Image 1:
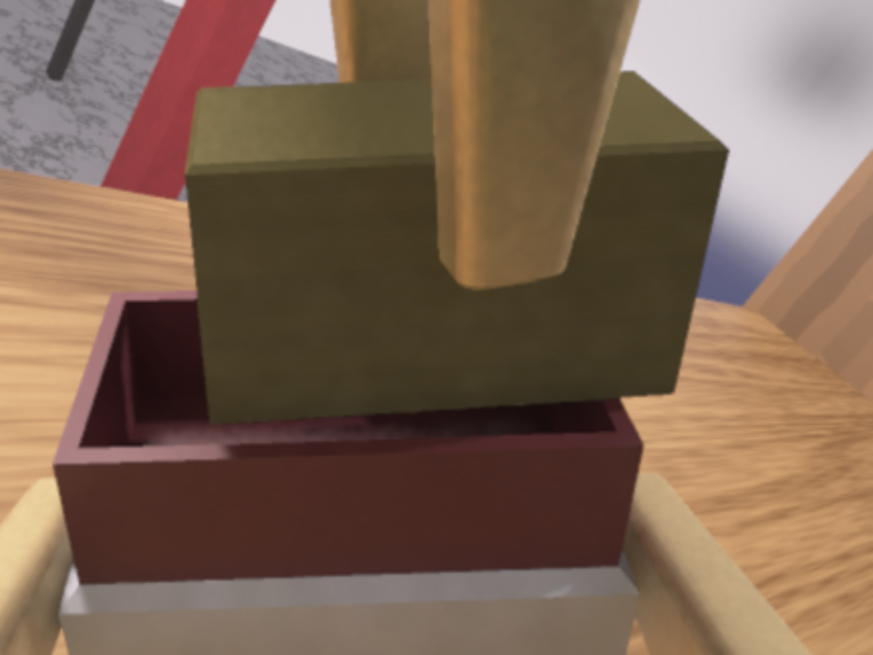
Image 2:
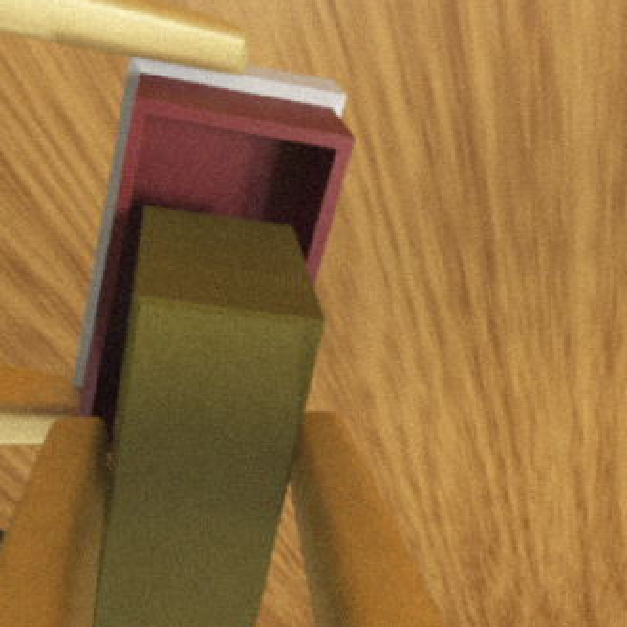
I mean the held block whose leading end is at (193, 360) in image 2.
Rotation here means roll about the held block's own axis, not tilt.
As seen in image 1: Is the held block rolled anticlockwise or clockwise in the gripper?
Clockwise
